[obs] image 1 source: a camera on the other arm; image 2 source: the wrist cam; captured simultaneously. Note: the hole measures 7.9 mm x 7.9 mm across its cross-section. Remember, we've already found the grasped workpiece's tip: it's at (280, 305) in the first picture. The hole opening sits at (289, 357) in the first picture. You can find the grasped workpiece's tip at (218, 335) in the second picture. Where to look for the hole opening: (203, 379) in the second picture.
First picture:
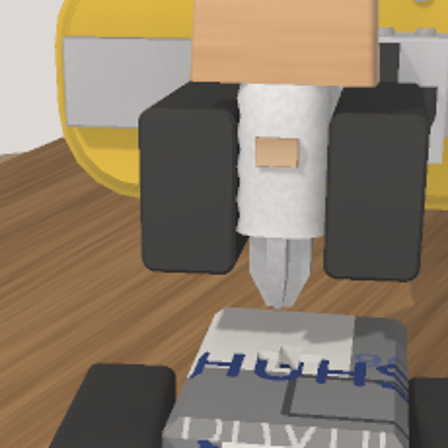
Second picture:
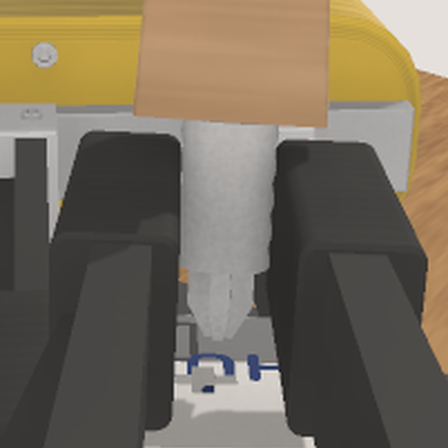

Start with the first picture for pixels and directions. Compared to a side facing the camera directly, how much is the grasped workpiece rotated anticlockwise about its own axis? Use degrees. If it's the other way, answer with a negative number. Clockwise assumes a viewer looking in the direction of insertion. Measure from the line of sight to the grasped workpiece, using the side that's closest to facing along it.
-9

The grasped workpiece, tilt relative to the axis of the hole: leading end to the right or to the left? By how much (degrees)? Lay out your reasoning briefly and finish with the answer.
Leading end at (280, 305)
30 mm back along its center line: (285, 47)
If it were straight, that would be at (291, 48)
The difference has a component of 6.0 px to the left
At about 8.89 px/mm, that's 6.0 / 8.89 = 0.7 mm
Its rear end leans asin(0.7 / 30) = 1° that way, so its leading end points to the right
Answer: 1 degree right

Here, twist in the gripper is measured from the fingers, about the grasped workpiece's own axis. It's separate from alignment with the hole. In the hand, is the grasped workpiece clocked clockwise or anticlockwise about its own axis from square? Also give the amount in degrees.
4 degrees clockwise

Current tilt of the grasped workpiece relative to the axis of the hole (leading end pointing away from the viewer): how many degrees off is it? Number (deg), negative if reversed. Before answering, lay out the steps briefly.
If it were straight, the grasped workpiece would be seen about 72° from end-on
It's seen about 74° from end-on
Its rear end leans 74 - 72 = 2° away from the viewer, so its leading end points toward the viewer
Answer: -2

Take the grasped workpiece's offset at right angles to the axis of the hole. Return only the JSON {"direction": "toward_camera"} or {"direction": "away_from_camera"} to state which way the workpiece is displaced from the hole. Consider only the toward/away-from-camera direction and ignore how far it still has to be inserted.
{"direction": "away_from_camera"}

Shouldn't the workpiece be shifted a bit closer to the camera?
Yes

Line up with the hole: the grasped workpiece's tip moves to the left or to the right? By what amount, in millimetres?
1.5 mm right

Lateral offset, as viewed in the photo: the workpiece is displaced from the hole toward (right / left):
Left

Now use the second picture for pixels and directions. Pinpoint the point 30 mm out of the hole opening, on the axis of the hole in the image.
(209, 132)

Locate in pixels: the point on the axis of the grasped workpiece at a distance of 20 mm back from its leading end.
(227, 170)

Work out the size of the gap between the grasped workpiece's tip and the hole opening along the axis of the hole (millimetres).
6.2

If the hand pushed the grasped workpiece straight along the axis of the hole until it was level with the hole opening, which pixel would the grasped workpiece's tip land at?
(216, 384)

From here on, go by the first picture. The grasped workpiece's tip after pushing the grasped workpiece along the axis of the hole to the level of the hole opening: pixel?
(277, 352)
